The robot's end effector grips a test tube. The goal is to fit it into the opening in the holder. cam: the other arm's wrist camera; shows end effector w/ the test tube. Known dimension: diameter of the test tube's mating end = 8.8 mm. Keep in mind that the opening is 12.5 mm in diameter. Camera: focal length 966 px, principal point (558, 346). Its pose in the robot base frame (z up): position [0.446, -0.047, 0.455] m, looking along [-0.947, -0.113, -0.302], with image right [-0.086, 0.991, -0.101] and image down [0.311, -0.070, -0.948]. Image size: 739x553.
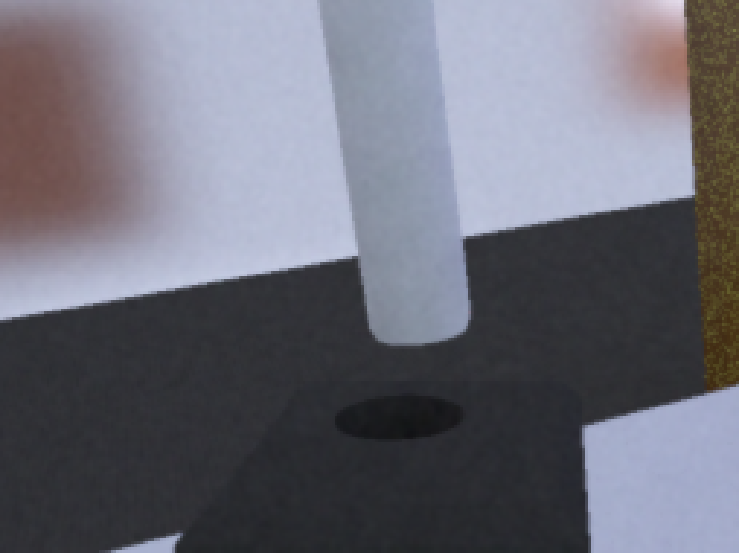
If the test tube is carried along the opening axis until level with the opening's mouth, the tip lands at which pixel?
(426, 444)

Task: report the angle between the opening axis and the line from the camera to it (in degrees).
70

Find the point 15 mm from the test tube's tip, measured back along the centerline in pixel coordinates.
(397, 156)

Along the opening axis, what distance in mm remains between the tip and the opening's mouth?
10.7 mm

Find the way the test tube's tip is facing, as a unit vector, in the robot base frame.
[-0.03, -0.02, -1.00]

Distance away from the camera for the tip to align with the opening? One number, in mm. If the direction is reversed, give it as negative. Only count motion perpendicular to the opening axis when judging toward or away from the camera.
7.6

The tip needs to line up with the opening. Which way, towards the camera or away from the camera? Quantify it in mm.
7.6 mm away

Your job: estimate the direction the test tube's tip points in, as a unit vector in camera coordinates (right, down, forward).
[0.09, 0.94, 0.33]

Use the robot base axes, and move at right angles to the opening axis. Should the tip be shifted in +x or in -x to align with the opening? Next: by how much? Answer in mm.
6.8 mm -x

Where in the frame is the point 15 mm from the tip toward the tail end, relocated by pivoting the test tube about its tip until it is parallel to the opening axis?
(414, 155)

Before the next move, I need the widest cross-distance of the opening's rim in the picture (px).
130

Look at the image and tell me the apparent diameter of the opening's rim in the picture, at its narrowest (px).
45

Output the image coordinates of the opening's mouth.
(399, 416)

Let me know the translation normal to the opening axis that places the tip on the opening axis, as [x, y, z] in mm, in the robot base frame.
[-6.8, -4.1, 0.2]

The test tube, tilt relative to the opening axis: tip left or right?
right

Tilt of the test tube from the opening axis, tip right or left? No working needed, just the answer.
right

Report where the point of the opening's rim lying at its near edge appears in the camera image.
(399, 440)

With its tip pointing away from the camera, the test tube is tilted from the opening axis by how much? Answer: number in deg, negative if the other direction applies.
2

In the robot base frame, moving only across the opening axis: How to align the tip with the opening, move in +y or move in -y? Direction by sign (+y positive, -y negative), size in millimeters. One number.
-4.1

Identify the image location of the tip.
(421, 330)

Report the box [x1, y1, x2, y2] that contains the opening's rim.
[334, 395, 463, 440]

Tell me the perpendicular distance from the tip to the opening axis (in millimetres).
7.9

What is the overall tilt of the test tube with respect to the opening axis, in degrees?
6
